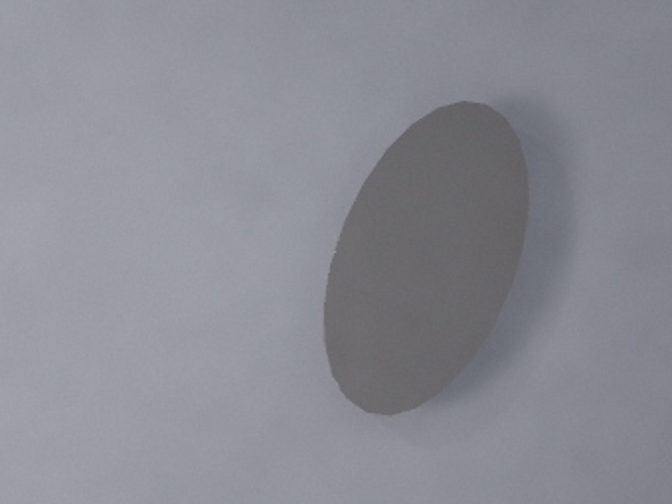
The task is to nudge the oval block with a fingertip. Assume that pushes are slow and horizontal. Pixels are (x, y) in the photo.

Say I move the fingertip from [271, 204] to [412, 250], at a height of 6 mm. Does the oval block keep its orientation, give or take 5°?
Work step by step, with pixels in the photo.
In the photo, it goes mostly right.
The center of mass is at [424, 257].
The push's line passes through the center of mass.
Pushing right, through the center of mass, slides it with almost no turn.
Answer: Yes
